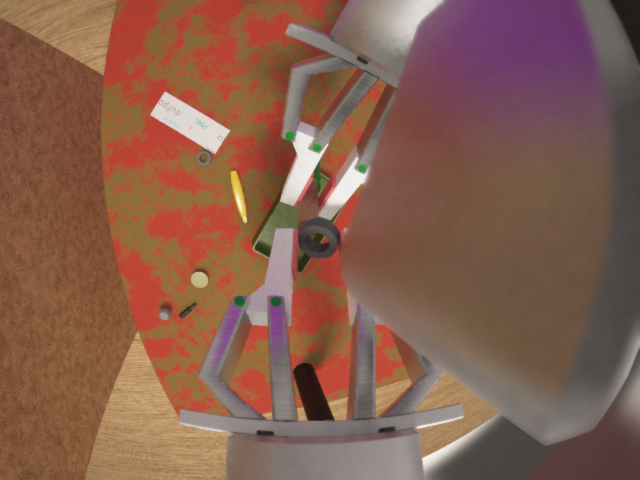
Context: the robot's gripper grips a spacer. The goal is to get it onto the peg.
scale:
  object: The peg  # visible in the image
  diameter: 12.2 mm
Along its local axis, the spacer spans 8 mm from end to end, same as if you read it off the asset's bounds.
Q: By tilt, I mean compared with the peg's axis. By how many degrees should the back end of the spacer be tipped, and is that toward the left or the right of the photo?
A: 13°, toward the right.

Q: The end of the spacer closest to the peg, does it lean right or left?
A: It leans right.

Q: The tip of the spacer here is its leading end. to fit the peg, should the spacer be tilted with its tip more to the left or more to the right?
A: left

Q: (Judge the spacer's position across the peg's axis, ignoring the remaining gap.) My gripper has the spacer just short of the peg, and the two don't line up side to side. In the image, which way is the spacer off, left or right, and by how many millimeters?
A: Right, 6.6 mm

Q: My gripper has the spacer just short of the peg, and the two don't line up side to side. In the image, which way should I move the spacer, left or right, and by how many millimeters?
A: Left, 6.6 mm

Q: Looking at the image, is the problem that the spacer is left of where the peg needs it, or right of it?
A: It's right of it.
